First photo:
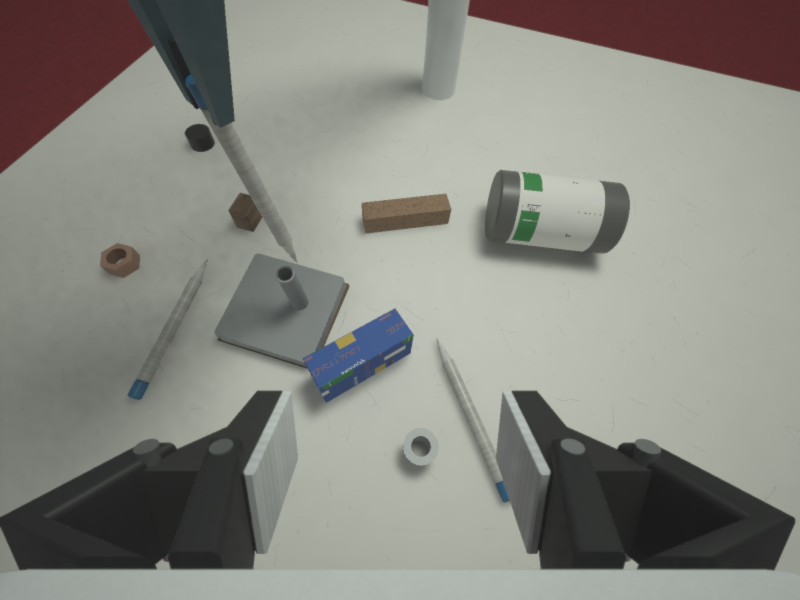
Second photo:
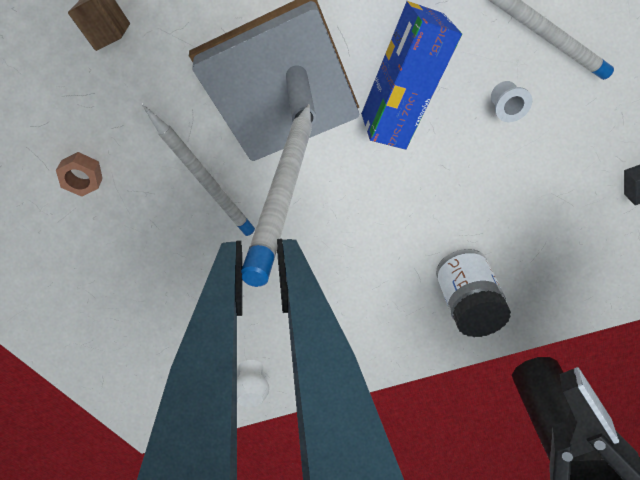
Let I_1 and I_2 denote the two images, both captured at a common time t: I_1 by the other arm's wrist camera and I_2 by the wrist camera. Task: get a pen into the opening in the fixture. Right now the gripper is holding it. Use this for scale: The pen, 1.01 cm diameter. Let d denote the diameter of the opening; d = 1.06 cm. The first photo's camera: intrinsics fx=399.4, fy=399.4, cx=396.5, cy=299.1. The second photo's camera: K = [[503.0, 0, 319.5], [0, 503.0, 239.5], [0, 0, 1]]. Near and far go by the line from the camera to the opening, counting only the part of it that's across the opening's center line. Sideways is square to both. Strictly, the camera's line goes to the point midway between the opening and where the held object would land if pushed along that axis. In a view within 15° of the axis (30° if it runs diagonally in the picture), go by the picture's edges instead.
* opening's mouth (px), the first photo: (285, 274)
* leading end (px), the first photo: (297, 262)
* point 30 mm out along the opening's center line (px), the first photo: (273, 252)
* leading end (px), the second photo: (308, 104)
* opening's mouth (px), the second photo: (304, 118)
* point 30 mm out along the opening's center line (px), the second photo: (309, 149)
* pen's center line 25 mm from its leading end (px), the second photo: (301, 128)
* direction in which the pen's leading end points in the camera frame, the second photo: [0.13, -0.67, 0.73]
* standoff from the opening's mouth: 0.5 cm
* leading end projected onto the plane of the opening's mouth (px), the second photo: (307, 100)
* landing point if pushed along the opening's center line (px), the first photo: (298, 265)
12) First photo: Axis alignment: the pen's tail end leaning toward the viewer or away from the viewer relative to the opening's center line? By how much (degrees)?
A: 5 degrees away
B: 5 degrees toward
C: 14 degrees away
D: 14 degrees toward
C
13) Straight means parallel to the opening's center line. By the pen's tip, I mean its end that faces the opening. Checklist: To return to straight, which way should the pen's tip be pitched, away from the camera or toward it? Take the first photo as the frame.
The tip should be pitched 14° away from the camera.
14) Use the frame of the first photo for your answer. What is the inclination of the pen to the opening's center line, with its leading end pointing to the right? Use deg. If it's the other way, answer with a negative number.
3
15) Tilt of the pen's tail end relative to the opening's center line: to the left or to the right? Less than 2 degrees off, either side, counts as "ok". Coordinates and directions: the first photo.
left
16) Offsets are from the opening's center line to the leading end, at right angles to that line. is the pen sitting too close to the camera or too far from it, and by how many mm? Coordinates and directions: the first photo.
too far from the camera, 2 mm
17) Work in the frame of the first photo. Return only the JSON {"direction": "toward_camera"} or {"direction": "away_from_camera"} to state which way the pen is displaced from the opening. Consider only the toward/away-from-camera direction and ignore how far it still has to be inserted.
{"direction": "away_from_camera"}
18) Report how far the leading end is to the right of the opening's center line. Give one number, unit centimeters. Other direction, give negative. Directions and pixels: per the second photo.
0.4
